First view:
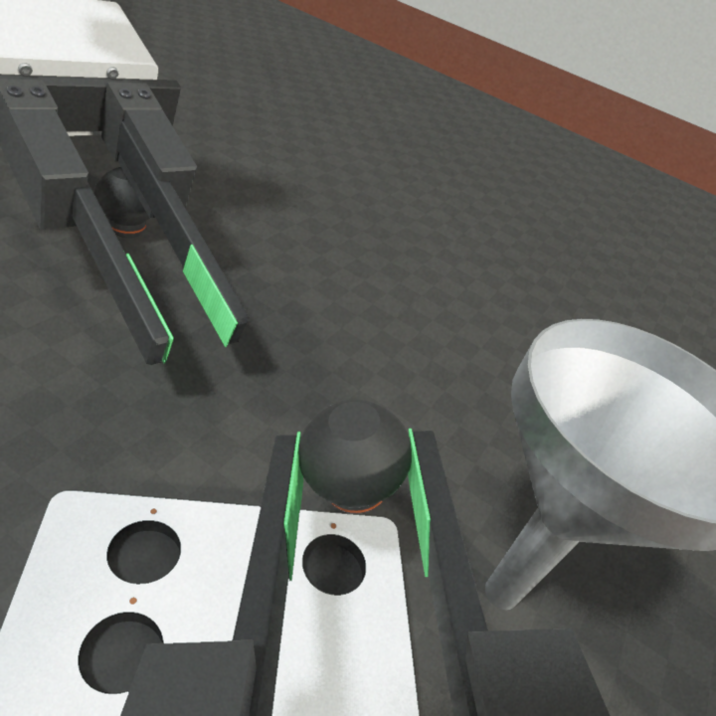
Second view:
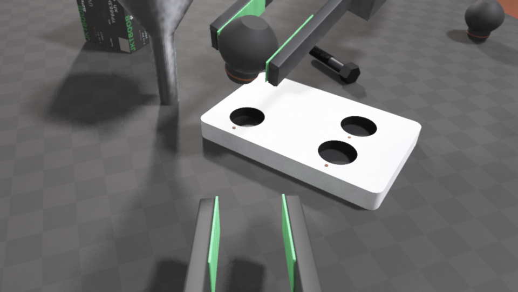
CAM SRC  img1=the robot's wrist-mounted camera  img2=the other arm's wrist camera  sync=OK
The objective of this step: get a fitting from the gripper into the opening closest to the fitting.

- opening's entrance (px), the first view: [334, 563]
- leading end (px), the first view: [356, 492]
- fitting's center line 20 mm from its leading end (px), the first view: [355, 449]
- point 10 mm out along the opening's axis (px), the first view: [341, 546]
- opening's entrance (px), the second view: [247, 116]
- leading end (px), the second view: [240, 75]
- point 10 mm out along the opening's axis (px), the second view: [247, 101]
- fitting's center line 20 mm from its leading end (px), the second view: [249, 43]
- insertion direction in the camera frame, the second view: [-0.02, 0.79, 0.62]
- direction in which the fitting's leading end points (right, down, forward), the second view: [-0.24, 0.68, 0.69]
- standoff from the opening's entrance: 28.7 mm
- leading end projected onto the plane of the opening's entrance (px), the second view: [240, 121]
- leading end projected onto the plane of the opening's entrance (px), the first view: [335, 545]
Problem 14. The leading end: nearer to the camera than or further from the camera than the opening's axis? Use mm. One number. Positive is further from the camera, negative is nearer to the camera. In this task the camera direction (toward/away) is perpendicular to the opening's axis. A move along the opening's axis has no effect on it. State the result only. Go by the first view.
5.9
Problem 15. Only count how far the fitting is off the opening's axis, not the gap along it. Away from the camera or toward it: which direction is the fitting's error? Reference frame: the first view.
Away from the camera.
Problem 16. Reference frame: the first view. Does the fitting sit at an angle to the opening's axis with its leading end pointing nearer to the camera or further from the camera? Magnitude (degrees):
6° further
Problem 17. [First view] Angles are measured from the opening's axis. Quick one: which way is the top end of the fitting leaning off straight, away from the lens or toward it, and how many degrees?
Toward the lens, 6°
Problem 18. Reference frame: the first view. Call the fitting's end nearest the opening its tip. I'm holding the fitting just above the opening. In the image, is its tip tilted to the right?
Yes
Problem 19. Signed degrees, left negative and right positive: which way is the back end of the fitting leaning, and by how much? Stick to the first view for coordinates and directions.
-13°
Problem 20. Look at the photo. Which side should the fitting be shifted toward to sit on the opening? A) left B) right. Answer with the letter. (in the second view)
B
